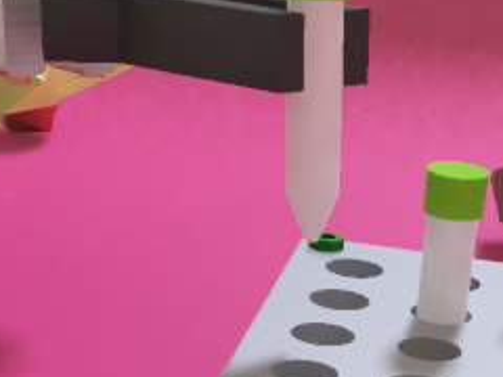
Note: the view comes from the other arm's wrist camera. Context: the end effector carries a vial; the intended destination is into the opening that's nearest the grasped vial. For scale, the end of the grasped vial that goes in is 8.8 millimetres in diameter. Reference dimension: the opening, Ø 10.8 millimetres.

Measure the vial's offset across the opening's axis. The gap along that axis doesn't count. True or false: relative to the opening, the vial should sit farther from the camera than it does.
False
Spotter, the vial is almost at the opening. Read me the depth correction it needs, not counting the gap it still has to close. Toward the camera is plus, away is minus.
+3.3 mm
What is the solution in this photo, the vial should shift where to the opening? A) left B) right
B
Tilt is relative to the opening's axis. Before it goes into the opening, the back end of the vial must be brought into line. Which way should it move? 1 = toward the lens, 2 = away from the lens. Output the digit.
1
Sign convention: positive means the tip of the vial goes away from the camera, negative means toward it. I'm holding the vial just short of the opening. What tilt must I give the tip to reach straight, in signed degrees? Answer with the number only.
4
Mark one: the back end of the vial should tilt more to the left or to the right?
right
